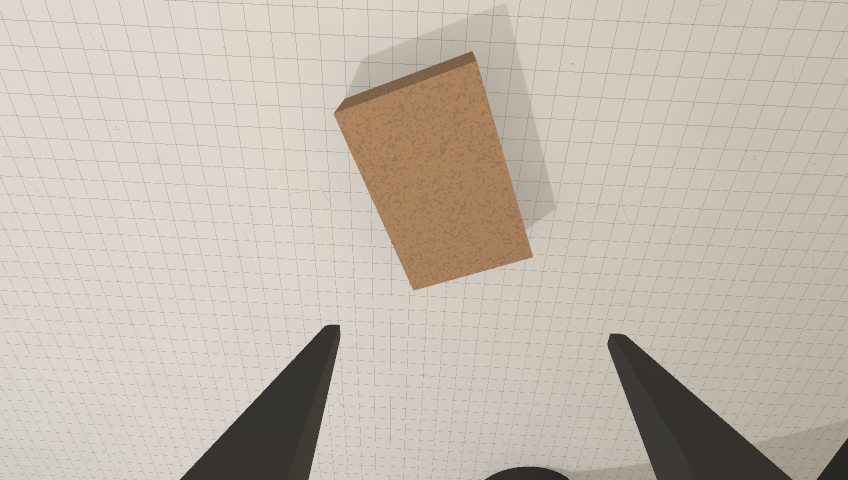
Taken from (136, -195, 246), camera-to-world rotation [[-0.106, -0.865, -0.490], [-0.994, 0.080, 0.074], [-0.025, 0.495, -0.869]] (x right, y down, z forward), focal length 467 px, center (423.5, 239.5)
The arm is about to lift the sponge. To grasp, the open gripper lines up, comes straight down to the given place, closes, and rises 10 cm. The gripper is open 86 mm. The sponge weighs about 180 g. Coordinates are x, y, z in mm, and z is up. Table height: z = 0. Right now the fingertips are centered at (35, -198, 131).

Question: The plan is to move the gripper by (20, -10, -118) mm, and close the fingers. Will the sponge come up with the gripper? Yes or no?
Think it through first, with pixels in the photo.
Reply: Open fingertips: (393, 148) and (559, 152)
Their height above the table: 13 mm
Way in: a finger hits the sponge at (390, 163).
Answer: No

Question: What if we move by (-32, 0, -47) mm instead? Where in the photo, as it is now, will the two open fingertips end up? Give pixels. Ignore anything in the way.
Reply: (373, 316) and (568, 323)

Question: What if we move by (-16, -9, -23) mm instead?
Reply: (382, 321) and (609, 328)

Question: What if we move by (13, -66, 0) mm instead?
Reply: (548, 283) and (840, 291)

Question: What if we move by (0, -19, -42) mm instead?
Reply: (406, 257) and (624, 263)

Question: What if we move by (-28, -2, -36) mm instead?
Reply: (374, 323) and (581, 330)

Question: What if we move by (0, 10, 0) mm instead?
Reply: (310, 332) and (577, 340)

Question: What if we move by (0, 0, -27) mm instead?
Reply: (353, 281) and (585, 288)
